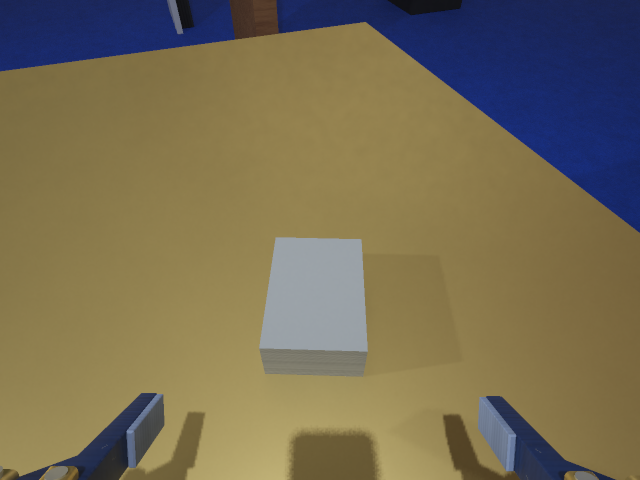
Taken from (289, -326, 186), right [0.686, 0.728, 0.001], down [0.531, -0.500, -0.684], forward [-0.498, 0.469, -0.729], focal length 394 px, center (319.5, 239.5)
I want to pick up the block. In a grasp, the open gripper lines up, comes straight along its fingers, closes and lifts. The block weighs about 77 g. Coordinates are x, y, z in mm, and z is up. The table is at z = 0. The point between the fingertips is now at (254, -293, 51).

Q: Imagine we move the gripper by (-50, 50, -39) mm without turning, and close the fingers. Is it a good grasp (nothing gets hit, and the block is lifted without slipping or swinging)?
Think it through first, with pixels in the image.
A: Open fingertips: (225, 299) and (423, 300)
Their height above the table: 13 mm
Way in: clear.
The fingers overlap it by 27 mm from their tips.
Width at the pads: 47 mm
Once gripped, the pads press on it head-on.
Weight: about 77 g
Center of mass: (316, 302)
The pads can hold that.
Answer: Yes

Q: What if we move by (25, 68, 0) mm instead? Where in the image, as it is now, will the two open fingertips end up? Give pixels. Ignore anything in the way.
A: (357, 333) and (631, 335)

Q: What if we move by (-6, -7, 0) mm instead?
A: (138, 410) and (452, 413)

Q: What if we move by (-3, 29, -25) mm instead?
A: (241, 377) and (492, 379)

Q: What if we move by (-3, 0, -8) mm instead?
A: (166, 411) and (463, 413)

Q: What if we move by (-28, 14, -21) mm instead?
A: (176, 354) and (422, 356)

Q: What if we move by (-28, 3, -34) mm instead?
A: (161, 385) and (402, 387)
